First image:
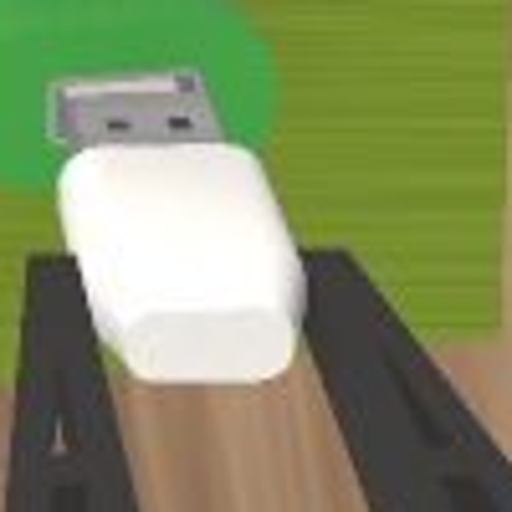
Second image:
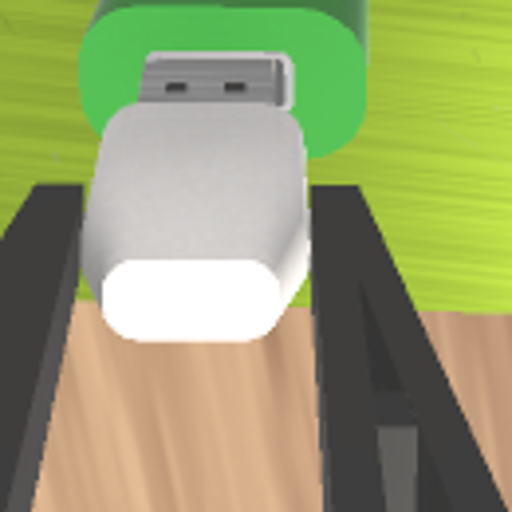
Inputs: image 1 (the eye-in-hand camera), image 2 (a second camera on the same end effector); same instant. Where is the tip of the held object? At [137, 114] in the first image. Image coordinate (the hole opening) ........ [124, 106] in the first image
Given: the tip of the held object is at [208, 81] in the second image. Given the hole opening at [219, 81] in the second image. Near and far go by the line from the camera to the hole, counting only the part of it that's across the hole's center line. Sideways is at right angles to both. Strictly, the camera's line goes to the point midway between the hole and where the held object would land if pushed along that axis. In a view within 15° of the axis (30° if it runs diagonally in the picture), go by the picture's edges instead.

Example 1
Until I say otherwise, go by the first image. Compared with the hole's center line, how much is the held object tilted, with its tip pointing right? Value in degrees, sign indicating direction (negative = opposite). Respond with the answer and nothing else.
6

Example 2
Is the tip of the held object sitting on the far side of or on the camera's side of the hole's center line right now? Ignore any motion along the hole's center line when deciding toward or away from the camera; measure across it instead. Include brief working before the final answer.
The first image: tip at [137, 114], hole at [124, 106]
The second image: tip at [208, 81], hole at [219, 81]
Let g be the gap along the axis, d the offset away from the first image's camera, and s the offset to the right in the first image
s ≈ 0.7 mm
In the first image it looks 1.0 mm out along the axis: 0.48 g + 0.88 d = 1.0
In the second image it looks 0.2 mm out along the axis: 0.51 g - 0.68 d + 0.53 s = 0.2
Solving: g = 0.7 mm, d = 0.8 mm
So: far side

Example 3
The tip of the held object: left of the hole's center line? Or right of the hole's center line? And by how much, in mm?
right, 0.7 mm

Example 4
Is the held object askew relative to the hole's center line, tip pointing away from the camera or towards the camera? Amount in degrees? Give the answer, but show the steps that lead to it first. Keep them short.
Tip at [137, 114]
30 mm back along its center line: [200, 316]
If it were straight, that would be at [233, 288]
The difference has a component of 10.6 px away from the camera
At about 11.72 px/mm, that's 10.6 / 11.72 = 0.9 mm
Its tail end leans asin(0.9 / 30) = 2° that way, so its tip points towards the camera
So: towards, 2°
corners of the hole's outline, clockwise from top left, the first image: [55, 87], [193, 76], [193, 126], [56, 137]
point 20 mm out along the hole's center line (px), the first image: [183, 215]
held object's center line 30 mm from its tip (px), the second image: [193, 270]
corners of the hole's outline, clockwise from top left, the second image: [153, 57], [284, 59], [285, 105], [155, 103]
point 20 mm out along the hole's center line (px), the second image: [192, 211]
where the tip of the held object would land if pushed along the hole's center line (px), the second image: [209, 77]
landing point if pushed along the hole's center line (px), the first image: [135, 110]

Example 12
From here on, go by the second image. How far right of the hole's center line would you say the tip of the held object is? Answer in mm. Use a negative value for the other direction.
-1.0

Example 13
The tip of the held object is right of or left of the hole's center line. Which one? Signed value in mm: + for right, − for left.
-1.0

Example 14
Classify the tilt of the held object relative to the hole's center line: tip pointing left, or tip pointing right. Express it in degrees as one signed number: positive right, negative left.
-4

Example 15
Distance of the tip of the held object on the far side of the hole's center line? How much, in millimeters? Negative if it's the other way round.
-0.2

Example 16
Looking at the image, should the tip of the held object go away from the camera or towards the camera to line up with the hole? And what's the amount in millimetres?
away, 0.2 mm
